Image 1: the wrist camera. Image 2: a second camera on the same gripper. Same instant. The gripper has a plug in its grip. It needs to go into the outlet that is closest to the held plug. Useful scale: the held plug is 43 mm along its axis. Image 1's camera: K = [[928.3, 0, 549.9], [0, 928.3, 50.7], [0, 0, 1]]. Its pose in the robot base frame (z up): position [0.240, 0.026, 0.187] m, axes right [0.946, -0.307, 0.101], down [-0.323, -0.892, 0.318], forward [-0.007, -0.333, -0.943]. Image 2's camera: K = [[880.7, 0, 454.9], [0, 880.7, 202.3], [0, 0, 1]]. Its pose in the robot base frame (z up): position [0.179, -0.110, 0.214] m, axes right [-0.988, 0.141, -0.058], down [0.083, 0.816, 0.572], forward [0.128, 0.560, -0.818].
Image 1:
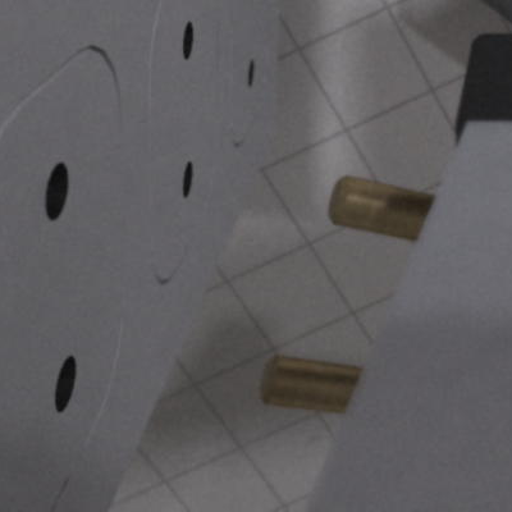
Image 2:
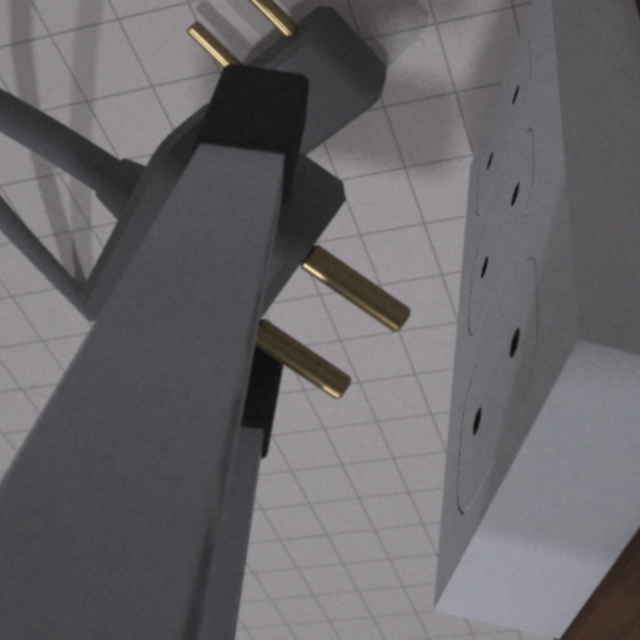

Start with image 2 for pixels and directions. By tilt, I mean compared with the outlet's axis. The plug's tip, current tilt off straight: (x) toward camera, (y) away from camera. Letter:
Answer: y
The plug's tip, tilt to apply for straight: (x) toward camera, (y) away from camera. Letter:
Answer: x
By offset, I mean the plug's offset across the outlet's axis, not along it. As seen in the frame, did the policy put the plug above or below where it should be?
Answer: Below
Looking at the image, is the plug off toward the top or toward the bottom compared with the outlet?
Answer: It's off toward the bottom of the image.
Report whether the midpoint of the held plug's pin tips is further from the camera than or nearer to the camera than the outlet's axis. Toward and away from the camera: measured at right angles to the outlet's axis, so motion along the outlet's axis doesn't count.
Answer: further
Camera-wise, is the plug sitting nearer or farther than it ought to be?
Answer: farther
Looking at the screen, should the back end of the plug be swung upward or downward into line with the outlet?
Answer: downward
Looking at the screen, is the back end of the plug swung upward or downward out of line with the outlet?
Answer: upward
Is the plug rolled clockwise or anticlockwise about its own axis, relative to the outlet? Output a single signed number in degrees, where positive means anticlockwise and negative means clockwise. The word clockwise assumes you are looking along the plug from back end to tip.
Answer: 0
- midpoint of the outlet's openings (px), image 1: (61, 291)
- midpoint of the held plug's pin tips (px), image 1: (299, 291)
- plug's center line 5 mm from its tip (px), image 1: (353, 300)
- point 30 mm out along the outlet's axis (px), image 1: (414, 307)
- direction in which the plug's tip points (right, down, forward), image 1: [-0.88, -0.27, -0.40]
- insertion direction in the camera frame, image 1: [-0.99, -0.08, -0.13]
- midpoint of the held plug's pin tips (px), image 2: (373, 356)
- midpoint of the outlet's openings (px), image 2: (495, 383)
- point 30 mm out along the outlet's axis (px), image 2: (312, 336)
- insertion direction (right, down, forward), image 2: [0.96, 0.27, 0.12]
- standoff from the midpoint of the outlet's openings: 0.020 m
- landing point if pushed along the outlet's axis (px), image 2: (493, 387)
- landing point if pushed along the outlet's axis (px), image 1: (61, 279)
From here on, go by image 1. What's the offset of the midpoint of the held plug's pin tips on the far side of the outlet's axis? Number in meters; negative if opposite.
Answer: -0.001
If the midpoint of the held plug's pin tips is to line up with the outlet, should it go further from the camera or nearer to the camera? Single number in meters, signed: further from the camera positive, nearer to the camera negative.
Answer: 0.001
